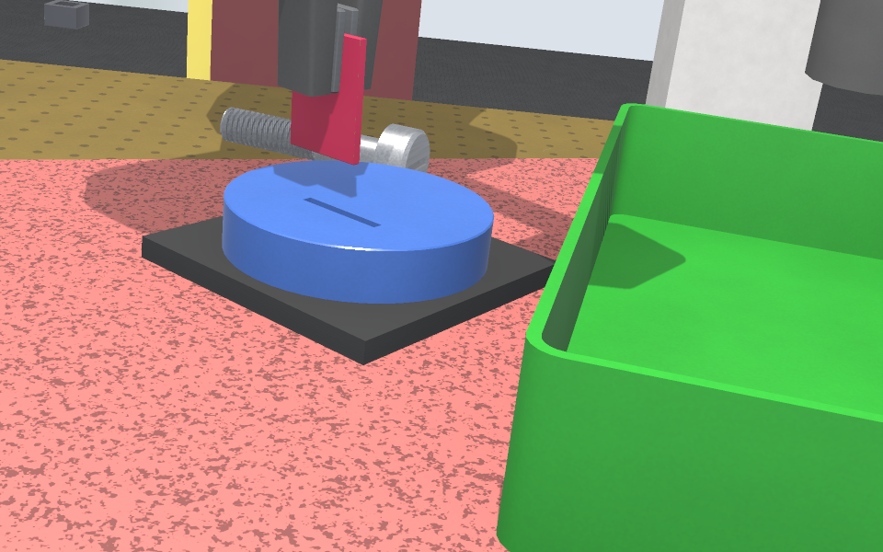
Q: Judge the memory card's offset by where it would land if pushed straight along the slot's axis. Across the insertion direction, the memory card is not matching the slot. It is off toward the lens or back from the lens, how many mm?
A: Back from the lens, 16.2 mm.
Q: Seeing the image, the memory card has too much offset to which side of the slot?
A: The left
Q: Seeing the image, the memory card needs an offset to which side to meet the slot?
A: The right
